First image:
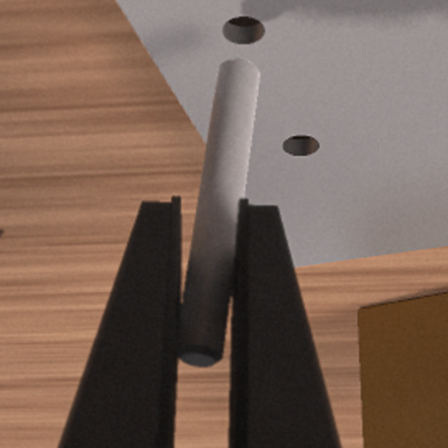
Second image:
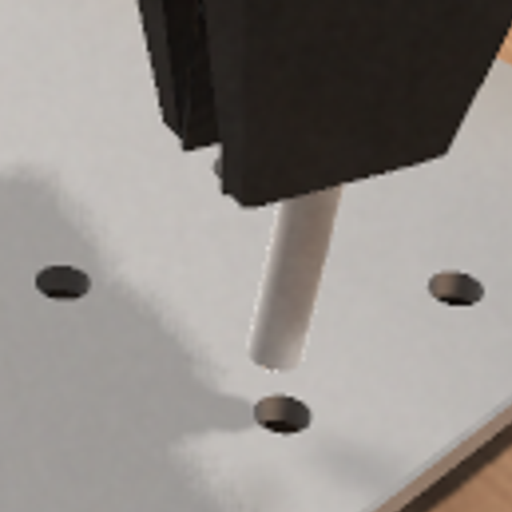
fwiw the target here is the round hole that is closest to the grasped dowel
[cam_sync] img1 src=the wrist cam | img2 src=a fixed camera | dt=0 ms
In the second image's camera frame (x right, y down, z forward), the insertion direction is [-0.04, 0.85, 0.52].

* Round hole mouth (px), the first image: (243, 30)
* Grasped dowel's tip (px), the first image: (239, 67)
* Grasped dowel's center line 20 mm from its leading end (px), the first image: (214, 244)
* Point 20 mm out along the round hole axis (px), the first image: (240, 194)
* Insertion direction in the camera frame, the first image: [0.04, -0.86, 0.51]
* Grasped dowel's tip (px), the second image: (273, 357)
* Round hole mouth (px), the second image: (282, 414)
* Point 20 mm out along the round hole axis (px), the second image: (309, 198)
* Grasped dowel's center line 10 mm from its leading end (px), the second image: (297, 255)
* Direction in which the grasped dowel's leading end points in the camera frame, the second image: [-0.11, 0.81, 0.58]
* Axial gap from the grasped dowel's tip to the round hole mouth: 6.3 mm
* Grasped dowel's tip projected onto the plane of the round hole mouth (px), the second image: (265, 423)
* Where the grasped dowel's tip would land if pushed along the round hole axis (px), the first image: (240, 19)

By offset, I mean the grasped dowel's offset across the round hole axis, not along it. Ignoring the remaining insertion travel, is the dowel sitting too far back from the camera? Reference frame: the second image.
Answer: No.

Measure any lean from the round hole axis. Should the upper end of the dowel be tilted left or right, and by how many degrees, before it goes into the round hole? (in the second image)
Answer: Left, 5 degrees

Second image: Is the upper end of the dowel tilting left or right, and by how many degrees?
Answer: Right, 5 degrees

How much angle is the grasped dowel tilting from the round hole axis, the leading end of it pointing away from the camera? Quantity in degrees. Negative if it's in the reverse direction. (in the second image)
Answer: +4

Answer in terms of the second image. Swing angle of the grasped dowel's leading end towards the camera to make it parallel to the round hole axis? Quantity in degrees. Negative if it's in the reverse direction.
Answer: +4

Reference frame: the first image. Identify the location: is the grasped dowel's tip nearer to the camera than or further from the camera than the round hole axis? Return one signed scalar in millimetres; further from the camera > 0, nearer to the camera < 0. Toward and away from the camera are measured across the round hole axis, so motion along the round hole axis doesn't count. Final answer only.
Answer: -1.7

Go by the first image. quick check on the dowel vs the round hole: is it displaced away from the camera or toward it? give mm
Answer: toward the camera, 1.7 mm
